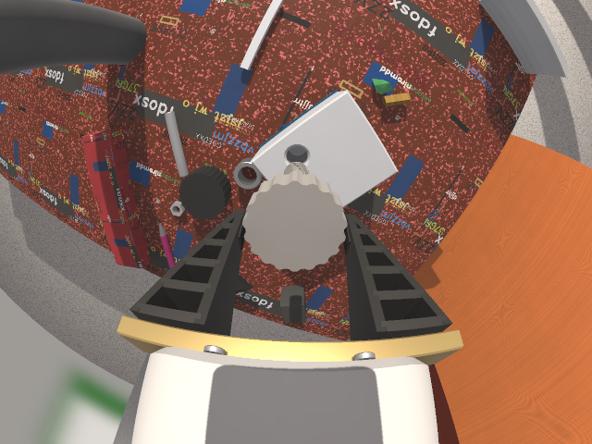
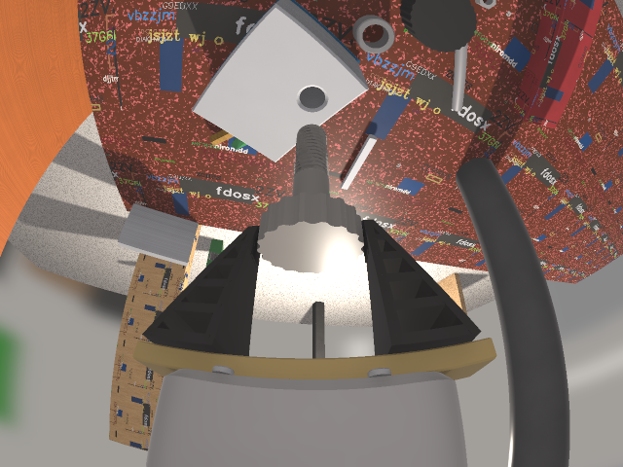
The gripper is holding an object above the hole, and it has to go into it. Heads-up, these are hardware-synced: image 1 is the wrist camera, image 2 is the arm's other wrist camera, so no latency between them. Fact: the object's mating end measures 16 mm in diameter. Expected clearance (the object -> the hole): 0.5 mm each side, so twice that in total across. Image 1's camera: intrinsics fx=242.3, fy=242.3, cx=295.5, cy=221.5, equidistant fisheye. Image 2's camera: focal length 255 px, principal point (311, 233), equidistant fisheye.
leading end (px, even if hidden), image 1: (296, 173)
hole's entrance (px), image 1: (297, 157)
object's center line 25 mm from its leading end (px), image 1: (296, 187)
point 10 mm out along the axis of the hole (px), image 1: (296, 160)
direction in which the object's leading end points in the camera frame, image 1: [0.01, -0.48, 0.87]
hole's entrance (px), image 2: (312, 99)
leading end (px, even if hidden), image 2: (311, 135)
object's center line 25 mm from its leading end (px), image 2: (311, 167)
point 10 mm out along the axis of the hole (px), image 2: (312, 106)
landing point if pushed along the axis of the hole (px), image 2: (311, 99)
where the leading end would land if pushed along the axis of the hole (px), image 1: (297, 157)
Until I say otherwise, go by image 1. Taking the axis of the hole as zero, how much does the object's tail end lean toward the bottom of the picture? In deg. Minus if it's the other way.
0
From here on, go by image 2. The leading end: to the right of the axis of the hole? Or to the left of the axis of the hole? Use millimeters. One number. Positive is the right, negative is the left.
-0.3
